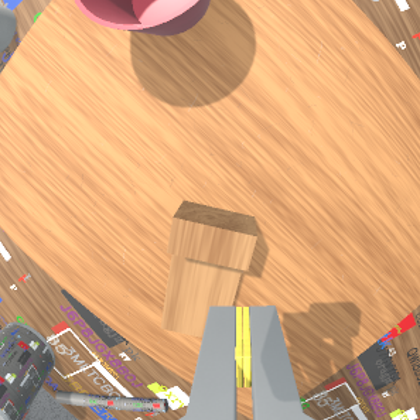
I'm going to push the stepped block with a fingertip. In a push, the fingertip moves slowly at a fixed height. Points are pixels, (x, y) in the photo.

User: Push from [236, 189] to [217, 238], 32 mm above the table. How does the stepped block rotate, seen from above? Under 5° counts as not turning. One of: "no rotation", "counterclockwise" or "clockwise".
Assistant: no rotation
